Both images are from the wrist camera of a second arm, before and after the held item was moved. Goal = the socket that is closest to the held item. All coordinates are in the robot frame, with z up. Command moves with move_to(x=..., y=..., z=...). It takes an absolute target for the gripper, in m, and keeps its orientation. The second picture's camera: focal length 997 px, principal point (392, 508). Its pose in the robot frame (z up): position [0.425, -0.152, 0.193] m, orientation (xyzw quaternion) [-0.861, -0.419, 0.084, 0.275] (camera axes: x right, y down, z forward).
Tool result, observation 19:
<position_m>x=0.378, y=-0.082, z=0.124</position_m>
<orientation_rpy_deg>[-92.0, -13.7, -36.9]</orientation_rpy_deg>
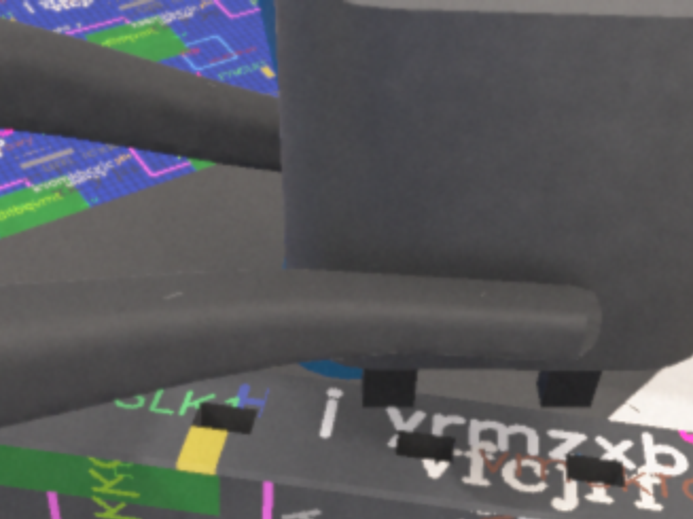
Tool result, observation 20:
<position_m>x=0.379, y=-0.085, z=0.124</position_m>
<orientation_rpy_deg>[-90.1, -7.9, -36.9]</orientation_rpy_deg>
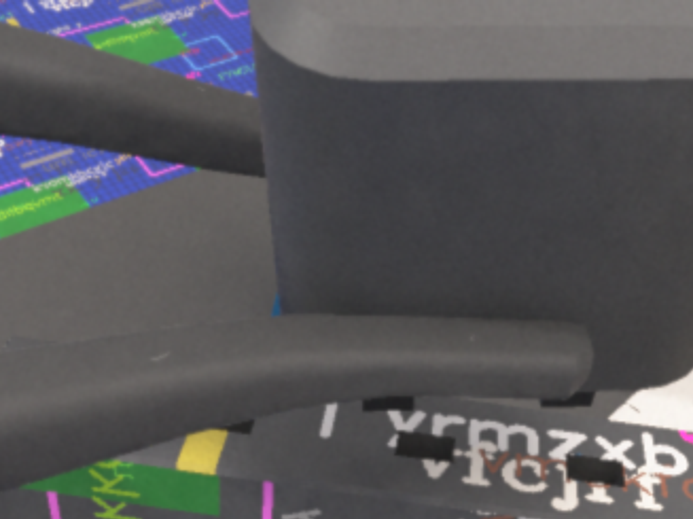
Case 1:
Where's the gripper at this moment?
x=0.379, y=-0.085, z=0.124

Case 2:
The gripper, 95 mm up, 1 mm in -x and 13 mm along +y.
move_to(x=0.378, y=-0.072, z=0.219)

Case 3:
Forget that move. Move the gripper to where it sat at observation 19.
move_to(x=0.378, y=-0.082, z=0.124)
